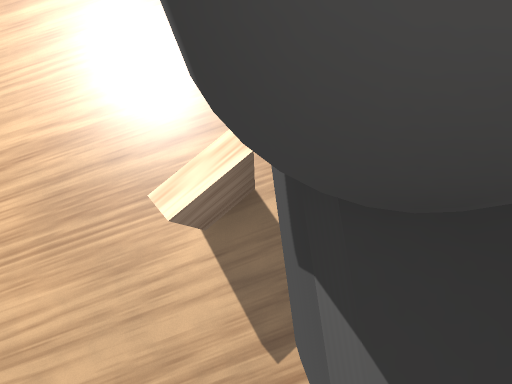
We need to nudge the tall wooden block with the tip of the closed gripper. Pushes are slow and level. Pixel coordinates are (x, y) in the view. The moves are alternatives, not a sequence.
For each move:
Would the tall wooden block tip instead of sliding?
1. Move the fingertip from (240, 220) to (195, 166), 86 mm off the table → Yes
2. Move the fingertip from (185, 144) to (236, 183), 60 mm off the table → Yes
